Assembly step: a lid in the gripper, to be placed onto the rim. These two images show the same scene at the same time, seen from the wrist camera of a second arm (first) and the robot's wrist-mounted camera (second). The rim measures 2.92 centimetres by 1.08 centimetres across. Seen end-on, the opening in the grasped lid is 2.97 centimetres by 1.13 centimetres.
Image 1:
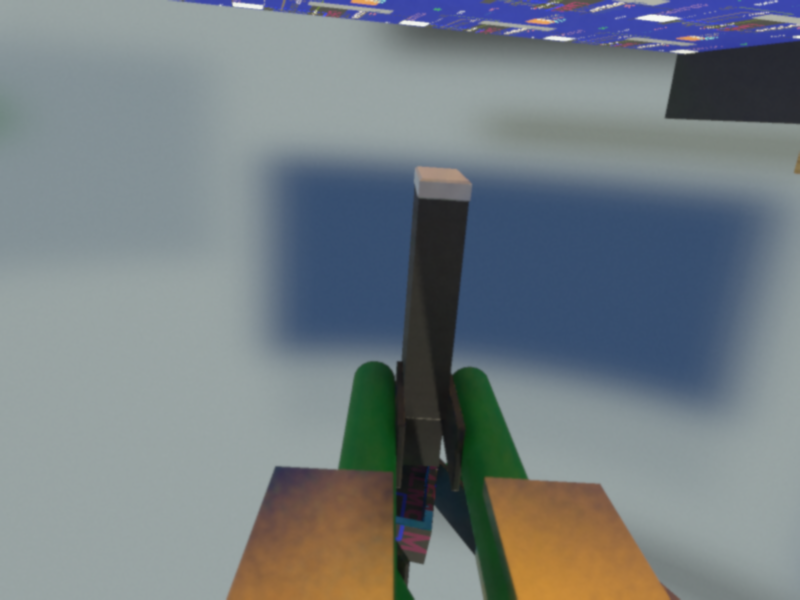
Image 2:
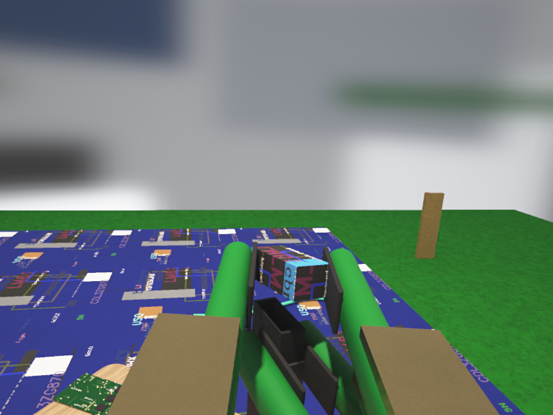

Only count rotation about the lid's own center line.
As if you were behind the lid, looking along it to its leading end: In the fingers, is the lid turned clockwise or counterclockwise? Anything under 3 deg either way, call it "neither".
Counterclockwise

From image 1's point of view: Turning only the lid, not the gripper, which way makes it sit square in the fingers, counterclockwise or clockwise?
Counterclockwise
